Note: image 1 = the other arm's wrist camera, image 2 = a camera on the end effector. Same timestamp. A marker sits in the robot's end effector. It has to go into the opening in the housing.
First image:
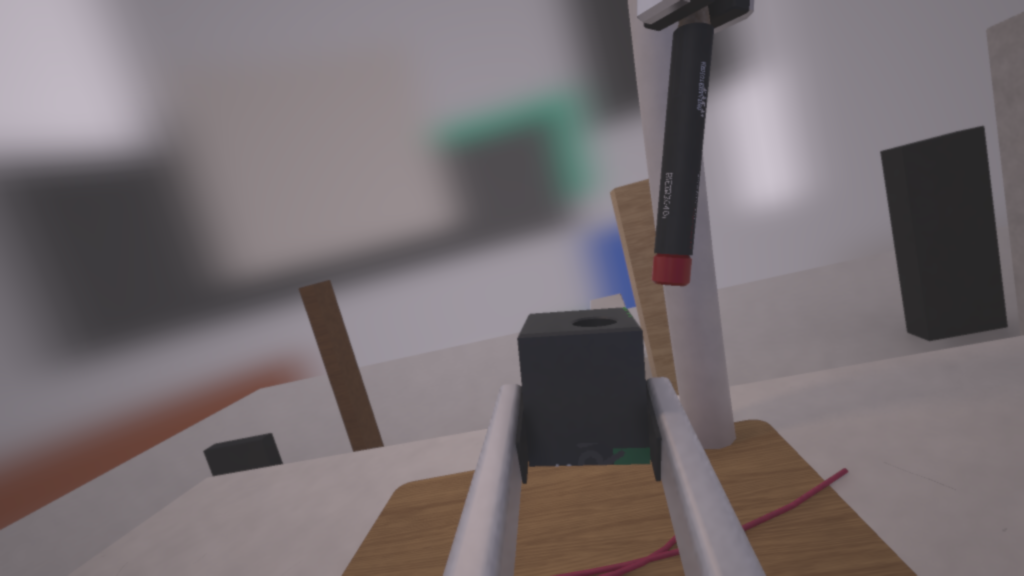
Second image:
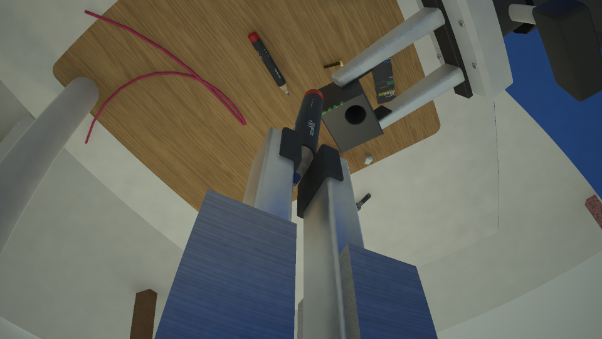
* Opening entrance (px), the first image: (594, 321)
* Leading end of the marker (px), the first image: (670, 284)
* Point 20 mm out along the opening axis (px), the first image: (589, 251)
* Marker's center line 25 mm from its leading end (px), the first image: (677, 203)
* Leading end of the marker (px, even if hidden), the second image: (313, 98)
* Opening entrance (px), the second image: (355, 115)
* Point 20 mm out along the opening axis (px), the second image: (360, 130)
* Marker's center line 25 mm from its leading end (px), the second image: (310, 112)
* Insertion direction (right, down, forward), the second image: [-0.02, -0.57, 0.82]
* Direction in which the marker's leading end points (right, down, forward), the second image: [0.09, -0.48, 0.87]
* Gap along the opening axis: 7 mm
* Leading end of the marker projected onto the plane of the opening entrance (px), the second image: (313, 93)
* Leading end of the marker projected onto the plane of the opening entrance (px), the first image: (671, 305)
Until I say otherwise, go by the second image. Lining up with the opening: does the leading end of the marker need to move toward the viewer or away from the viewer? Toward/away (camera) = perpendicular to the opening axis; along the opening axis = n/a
Away
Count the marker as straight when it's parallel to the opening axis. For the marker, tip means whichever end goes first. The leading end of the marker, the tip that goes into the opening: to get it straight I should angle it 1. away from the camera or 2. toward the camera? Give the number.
2
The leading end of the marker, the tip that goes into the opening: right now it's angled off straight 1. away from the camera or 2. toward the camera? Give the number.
1
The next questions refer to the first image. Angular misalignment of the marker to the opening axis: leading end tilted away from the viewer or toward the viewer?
Toward
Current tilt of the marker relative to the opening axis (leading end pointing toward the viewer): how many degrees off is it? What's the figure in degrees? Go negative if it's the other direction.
+4
